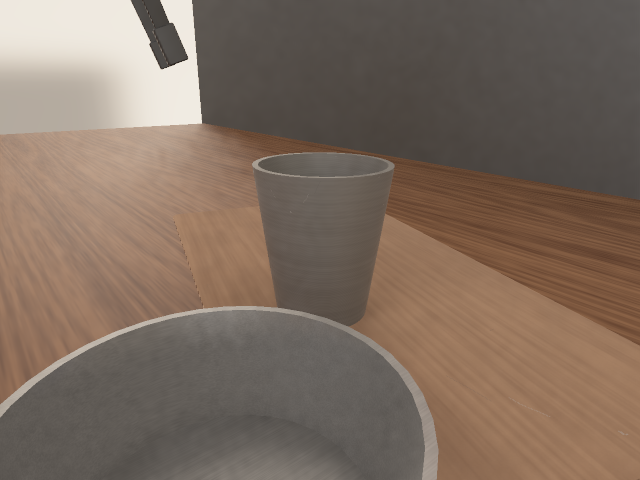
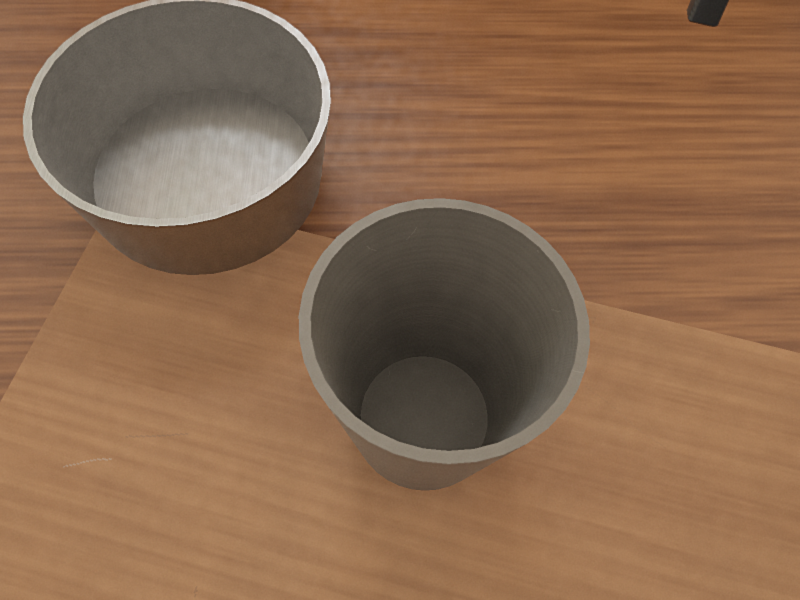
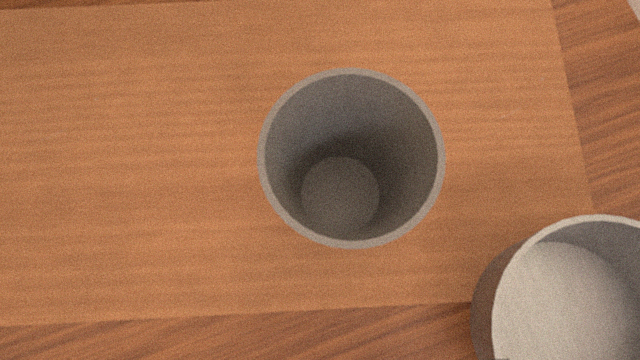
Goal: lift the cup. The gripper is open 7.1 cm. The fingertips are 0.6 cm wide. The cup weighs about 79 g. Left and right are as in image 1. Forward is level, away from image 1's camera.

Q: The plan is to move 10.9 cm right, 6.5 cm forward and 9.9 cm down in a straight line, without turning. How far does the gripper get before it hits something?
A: About 14.0 cm
